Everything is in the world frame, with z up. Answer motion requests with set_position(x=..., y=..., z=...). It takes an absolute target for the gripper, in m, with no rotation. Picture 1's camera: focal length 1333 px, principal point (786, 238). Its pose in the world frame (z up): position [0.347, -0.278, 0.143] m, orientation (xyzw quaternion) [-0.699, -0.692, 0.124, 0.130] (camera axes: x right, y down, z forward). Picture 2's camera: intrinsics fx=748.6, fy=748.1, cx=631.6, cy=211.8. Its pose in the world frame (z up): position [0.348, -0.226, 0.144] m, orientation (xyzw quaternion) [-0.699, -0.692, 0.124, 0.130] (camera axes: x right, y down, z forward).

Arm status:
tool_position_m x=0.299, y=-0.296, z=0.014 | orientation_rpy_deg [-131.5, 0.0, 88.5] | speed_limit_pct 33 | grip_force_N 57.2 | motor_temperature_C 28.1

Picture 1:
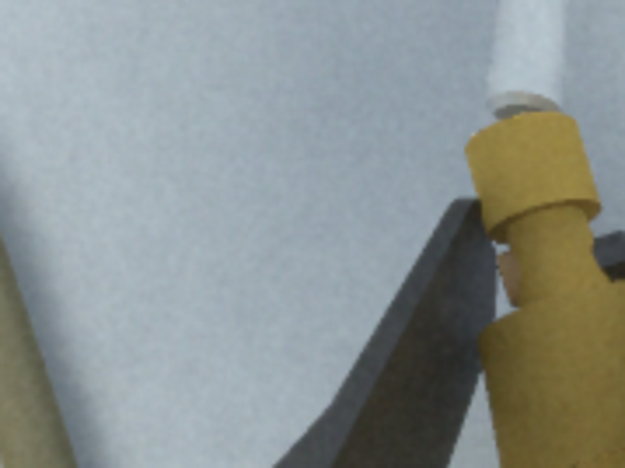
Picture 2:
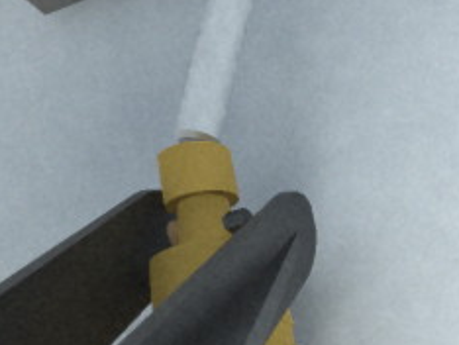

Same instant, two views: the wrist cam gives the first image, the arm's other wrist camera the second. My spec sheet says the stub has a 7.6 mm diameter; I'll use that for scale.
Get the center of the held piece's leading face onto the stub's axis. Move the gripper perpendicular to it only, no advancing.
set_position(x=0.299, y=-0.296, z=0.014)

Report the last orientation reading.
[-131.5, 0.0, 88.5]
